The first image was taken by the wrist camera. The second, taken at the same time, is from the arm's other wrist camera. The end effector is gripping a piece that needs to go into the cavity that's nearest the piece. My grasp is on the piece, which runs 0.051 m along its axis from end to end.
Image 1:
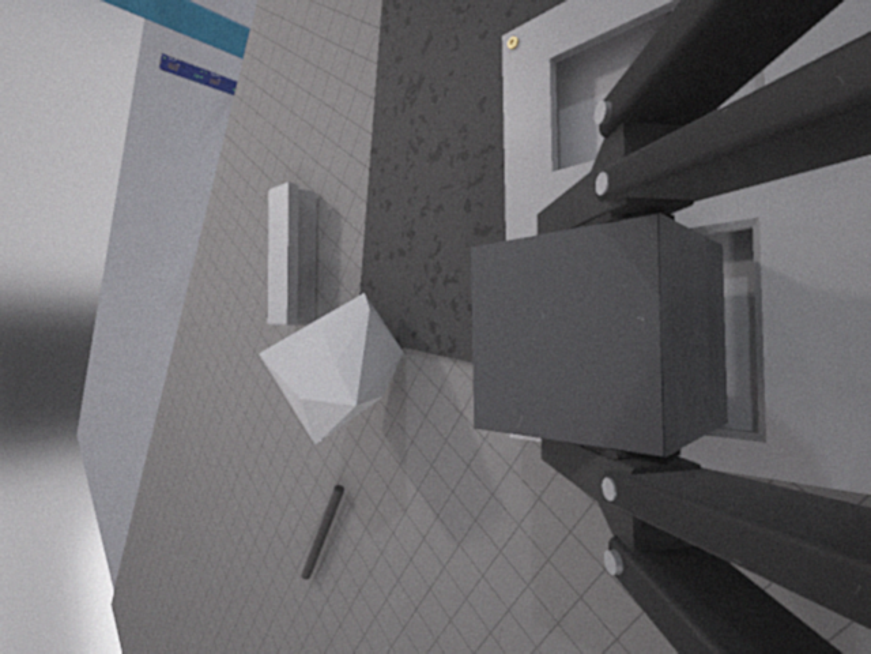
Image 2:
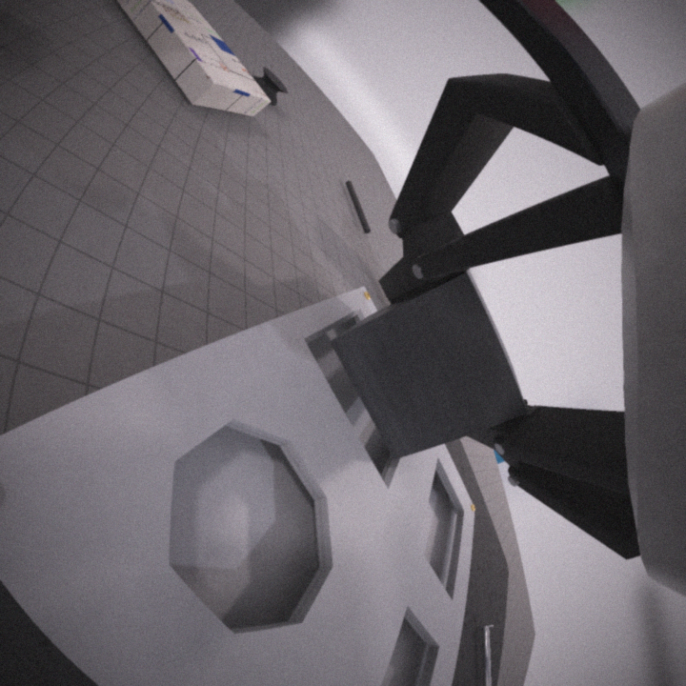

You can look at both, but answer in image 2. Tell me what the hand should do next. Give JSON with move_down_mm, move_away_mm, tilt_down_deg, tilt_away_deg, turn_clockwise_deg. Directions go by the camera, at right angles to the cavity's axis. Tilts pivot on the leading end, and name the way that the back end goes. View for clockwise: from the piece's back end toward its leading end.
{"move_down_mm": 1.5, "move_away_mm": -1.9, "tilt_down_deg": 0, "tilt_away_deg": 0, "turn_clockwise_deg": 0}

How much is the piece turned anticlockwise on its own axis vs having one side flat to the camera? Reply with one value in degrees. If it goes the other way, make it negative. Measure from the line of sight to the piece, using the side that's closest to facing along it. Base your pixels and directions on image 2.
13
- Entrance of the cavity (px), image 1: [647, 331]
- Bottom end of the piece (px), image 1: [635, 334]
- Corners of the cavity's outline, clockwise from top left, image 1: [563, 253], [751, 225], [757, 434], [566, 413]
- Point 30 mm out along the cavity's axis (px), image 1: [606, 331]
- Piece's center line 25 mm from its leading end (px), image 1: [601, 335]
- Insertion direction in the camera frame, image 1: [0.69, 0.00, 0.72]
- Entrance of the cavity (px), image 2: [372, 386]
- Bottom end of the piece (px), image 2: [380, 379]
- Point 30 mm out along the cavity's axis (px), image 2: [438, 358]
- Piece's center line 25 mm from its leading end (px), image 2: [434, 355]
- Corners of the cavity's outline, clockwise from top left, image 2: [309, 342], [360, 312], [413, 413], [387, 482]
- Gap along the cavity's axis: 4 mm
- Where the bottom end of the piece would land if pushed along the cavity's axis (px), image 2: [373, 382]
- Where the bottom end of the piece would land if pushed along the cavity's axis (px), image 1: [640, 334]
